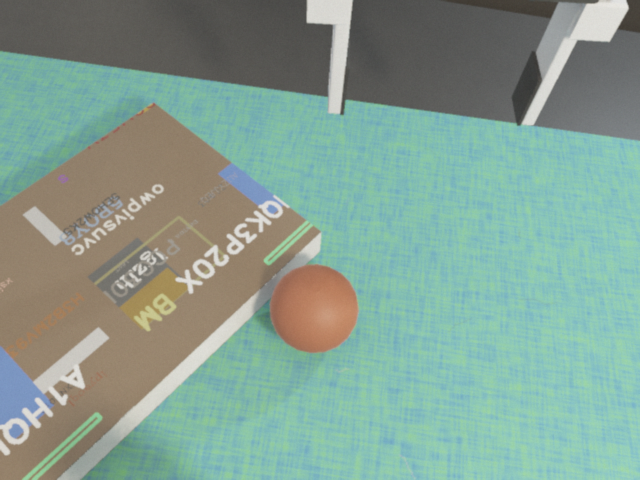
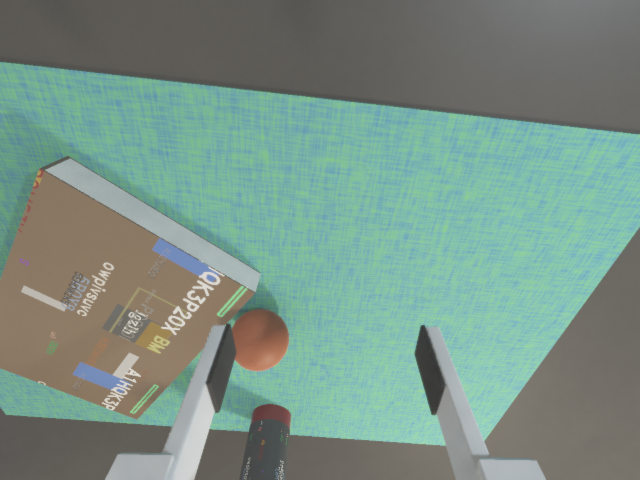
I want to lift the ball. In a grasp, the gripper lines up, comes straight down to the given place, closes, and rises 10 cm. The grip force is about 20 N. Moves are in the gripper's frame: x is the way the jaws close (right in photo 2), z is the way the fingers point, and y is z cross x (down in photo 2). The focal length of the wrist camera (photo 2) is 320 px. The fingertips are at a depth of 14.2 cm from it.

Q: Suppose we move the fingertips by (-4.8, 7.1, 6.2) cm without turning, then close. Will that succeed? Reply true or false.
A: true

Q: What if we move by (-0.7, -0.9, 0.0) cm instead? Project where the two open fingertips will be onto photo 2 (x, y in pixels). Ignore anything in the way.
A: (214, 324) and (403, 325)
